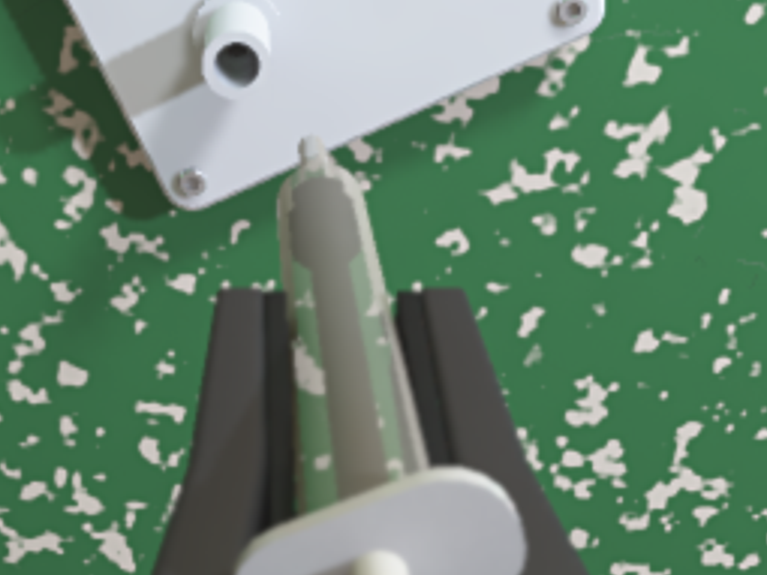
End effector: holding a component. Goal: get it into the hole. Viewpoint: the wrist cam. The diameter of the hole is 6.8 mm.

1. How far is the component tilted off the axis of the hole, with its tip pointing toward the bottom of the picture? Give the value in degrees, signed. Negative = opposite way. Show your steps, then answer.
Tip at (311, 147)
50 mm back along its center line: (335, 301)
If it were straight, that would be at (335, 301)
The difference has a component of 0.0 px toward the top of the picture
At about 9.21 px/mm, that's 0.0 / 9.21 = 0.0 mm
Its back end leans asin(0.0 / 50) = 0° that way
=> 0
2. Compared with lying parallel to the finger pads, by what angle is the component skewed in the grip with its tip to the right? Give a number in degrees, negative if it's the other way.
0
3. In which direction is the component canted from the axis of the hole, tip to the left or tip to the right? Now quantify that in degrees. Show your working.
Tip at (311, 147)
50 mm back along its center line: (335, 301)
If it were straight, that would be at (335, 301)
The difference has a component of 0.0 px to the left
At about 10.05 px/mm, that's 0.0 / 10.05 = 0.0 mm
Its back end leans asin(0.0 / 50) = 0° that way
=> 0 degrees
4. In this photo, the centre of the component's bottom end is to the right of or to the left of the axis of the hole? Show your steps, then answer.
Tip at (311, 147), hole at (236, 65)
Gap along the axis ≈ 21.6 mm
Pushed straight in, it lands at (304, 102)
Its miss has a component of 67.8 px to the right
Scale that way ≈ 6.83 px/mm
Offset = 67.8 / 6.83 = 9.9 mm
=> right
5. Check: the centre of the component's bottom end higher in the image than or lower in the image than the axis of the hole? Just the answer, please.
lower
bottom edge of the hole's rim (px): (236, 88)
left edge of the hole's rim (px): (213, 65)
